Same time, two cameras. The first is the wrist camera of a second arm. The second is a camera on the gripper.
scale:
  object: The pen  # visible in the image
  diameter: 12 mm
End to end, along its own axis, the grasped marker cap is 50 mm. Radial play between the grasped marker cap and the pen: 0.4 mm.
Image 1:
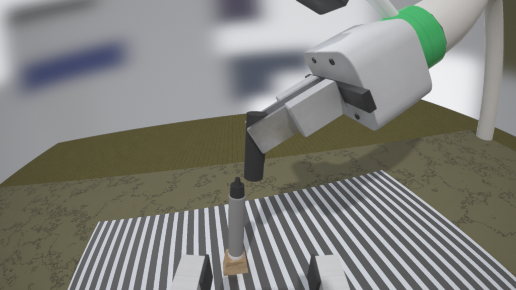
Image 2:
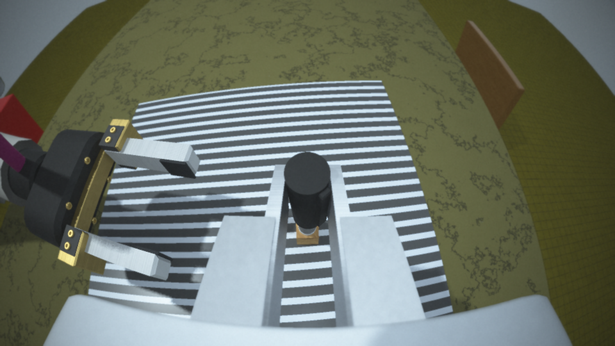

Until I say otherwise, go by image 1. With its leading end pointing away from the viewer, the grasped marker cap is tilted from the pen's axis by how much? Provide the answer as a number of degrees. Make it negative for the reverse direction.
0
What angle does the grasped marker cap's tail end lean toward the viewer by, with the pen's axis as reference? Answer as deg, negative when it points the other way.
0
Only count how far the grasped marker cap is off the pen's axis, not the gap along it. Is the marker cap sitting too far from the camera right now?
Yes
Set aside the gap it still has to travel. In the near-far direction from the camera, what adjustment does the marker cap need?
Move it nearer the camera.
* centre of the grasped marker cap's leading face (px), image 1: [253, 177]
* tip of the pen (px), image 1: [237, 177]
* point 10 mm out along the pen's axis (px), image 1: [238, 165]
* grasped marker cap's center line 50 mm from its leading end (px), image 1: [257, 113]
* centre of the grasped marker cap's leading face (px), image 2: [308, 214]
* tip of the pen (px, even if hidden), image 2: [307, 191]
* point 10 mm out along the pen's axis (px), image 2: [306, 183]
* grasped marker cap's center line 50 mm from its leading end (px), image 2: [307, 172]
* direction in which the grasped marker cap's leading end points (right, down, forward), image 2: [0.01, 0.41, 0.91]
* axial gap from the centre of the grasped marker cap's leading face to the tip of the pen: 0.2 mm
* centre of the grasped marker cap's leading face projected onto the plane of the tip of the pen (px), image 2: [308, 214]
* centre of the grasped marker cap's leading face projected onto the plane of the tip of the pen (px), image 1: [253, 177]
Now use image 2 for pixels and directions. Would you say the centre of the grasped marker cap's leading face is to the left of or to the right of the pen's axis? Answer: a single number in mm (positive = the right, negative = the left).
0.5
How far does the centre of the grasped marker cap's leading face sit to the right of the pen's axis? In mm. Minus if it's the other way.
0.5
